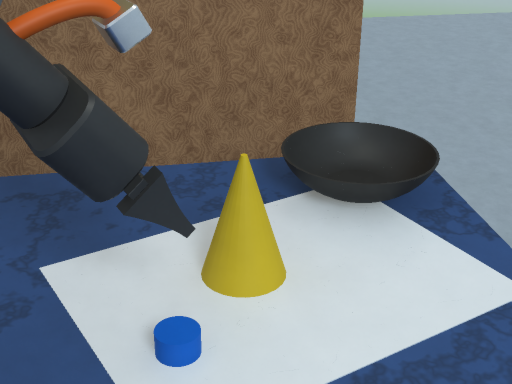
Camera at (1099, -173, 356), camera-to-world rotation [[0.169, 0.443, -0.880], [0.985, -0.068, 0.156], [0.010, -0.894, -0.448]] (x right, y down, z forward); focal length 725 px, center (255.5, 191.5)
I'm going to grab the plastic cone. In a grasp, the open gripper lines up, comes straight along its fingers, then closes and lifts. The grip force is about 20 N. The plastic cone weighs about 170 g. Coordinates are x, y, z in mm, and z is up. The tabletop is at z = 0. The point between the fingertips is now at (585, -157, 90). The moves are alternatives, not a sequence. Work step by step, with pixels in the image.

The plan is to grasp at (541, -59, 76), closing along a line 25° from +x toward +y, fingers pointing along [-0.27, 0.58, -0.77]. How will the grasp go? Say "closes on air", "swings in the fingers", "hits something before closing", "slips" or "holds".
Open fingertips: (241, 167) and (308, 208)
Their height above the table: 76 mm
Way in: clear.
The fingers overlap it by 53 mm from their tips.
Width at the pads: 15 mm
Once gripped, the pads press on it about 20° from head-on.
Weight: about 170 g
Center of mass: (243, 243)
The pads can hold that.
Answer: holds

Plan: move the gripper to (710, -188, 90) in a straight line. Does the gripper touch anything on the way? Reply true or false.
Path of the gripper's tip: (163, 203) to (124, 297)
Height above the table: 90 mm to 90 mm
Nothing is in the way.
Answer: false

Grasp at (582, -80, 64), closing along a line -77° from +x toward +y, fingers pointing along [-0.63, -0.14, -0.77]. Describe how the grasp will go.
Open fingertips: (201, 233) and (310, 212)
Their height above the table: 64 mm
Way in: clear.
Between the pads: nothing. They close 6 mm short of it.
Answer: The fingers miss it, and close on air.
